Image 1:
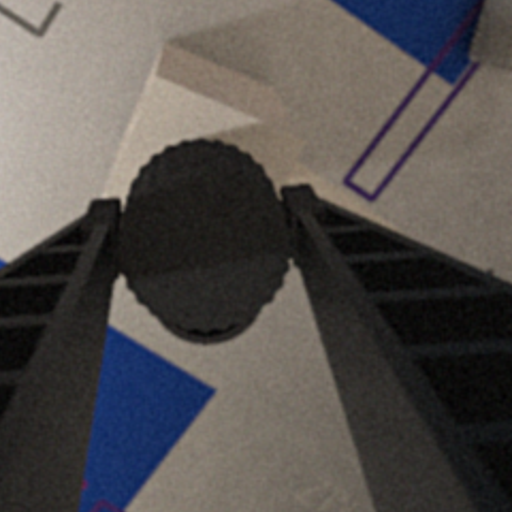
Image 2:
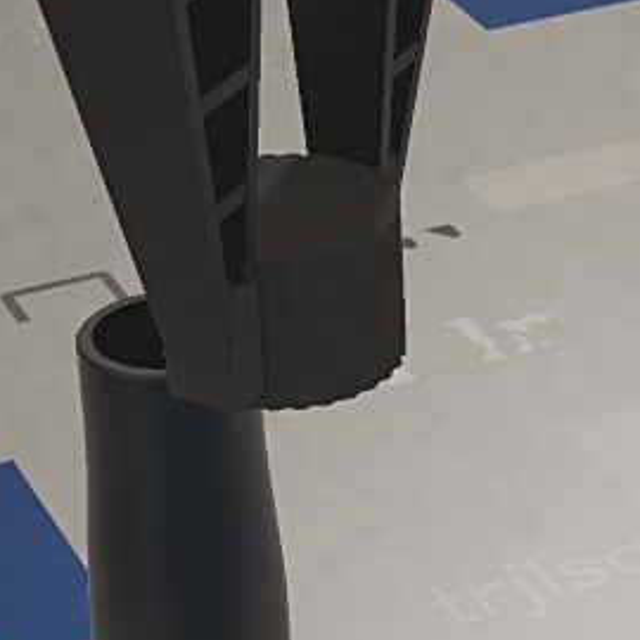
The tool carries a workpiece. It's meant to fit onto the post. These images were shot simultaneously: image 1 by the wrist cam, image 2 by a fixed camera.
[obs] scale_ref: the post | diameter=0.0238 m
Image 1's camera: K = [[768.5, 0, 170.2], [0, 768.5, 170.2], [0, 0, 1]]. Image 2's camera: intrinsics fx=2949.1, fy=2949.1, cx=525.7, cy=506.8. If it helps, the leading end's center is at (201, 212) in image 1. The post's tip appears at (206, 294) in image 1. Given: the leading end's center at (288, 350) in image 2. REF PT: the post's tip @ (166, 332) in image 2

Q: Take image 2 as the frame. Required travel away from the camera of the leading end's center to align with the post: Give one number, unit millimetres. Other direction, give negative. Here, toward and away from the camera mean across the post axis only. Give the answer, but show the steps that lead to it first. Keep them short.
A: Image 2: leading end at (288, 350), post at (166, 332)
Image 1: leading end at (201, 212), post at (206, 294)
Let g be the gap along the axis, d the offset away from image 2's camera, and s the offset to the right in image 2
s ≈ 15.5 mm
In image 2 it looks -3.6 mm out along the axis: 0.88 g + 0.48 d - 0.01 s = -3.6
In image 1 it looks 0.1 mm across the axis (right is positive): -0.85 d - 0.53 s = 0.1
Solving: g = 1.4 mm, d = -9.8 mm
So: 9.8

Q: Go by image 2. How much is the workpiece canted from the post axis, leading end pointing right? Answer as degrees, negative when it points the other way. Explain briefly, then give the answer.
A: Leading end at (288, 350)
20 mm back along its center line: (278, 210)
If it were straight, that would be at (280, 211)
The difference has a component of 1.6 px left
At about 8.06 px/mm, that's 1.6 / 8.06 = 0.2 mm
Its tail end leans asin(0.2 / 20) = 1° that way, so its leading end points right
So: 1

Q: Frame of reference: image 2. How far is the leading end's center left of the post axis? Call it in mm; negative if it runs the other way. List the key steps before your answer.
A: Leading end at (288, 350), post at (166, 332)
Gap along the axis ≈ 1.6 mm
Pushed straight on, it lands at (288, 361)
Its miss has a component of 119.9 px right
Scale that way ≈ 7.76 px/mm
Offset = 119.9 / 7.76 = 15.5 mm
So: -15.5
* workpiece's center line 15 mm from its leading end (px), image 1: (203, 239)
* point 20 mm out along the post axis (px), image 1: (210, 340)
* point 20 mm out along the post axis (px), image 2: (155, 194)
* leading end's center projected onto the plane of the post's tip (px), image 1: (201, 210)
